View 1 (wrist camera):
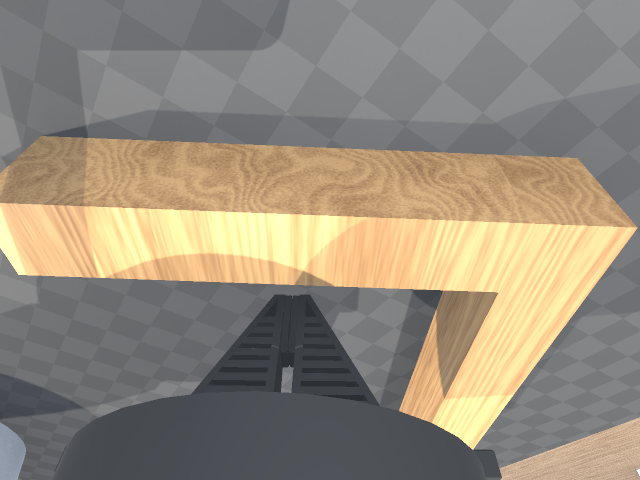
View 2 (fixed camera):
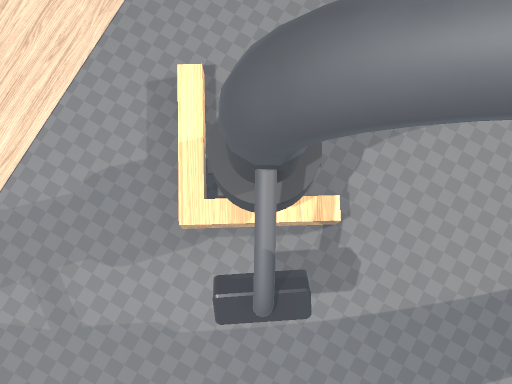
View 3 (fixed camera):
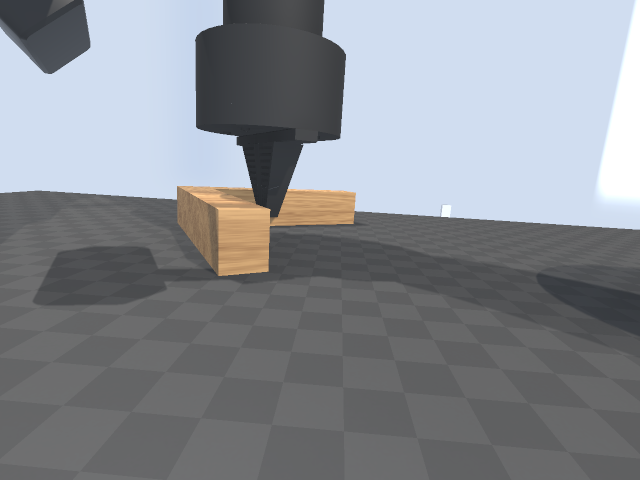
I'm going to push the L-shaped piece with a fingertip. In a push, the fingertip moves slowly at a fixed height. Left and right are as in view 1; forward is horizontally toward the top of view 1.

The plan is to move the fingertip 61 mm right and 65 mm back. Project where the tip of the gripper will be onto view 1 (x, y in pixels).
[450, 406]

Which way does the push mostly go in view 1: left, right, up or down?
right

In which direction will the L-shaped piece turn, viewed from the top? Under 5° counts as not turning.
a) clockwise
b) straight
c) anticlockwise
c
